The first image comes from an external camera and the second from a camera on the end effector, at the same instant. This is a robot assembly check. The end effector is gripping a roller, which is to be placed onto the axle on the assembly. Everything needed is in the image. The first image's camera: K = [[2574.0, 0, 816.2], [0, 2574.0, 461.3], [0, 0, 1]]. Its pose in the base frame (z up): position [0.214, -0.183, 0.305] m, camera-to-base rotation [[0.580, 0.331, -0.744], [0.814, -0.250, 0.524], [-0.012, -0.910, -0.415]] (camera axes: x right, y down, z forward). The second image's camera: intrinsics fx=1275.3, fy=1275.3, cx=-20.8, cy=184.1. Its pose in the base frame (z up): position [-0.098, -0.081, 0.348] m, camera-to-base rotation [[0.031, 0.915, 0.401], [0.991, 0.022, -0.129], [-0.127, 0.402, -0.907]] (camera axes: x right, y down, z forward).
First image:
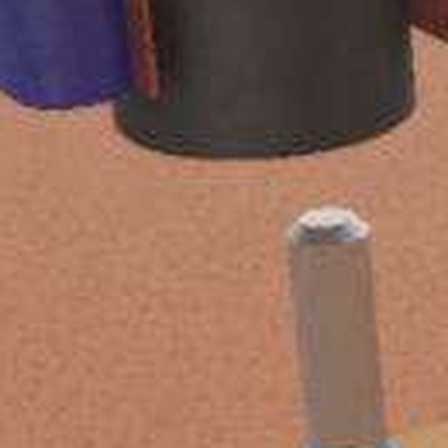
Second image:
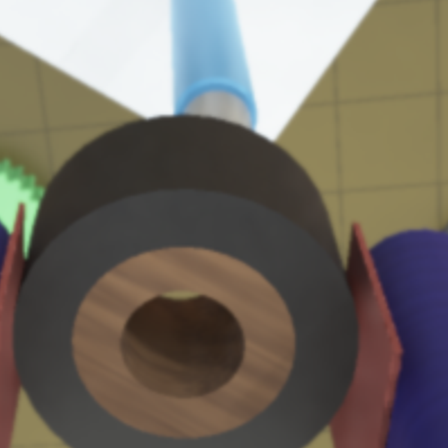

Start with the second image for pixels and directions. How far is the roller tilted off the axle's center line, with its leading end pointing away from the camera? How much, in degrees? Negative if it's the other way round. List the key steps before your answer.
If it were straight, the roller would be seen about 27° from end-on
It's seen about 27° from end-on
Its tail end leans 27 - 27 = 0°
=> 0
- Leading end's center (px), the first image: (267, 117)
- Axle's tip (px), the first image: (326, 217)
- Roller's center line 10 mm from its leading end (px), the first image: (258, 25)
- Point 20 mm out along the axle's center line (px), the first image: (309, 39)
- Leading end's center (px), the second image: (179, 251)
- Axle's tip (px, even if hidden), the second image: (225, 206)
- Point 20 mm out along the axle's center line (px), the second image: (235, 289)
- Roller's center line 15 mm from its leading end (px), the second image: (181, 321)
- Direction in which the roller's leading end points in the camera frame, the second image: [0.13, -0.40, 0.91]
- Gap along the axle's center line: 12.3 mm
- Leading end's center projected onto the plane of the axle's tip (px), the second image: (177, 203)
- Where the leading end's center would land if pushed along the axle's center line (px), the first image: (279, 226)
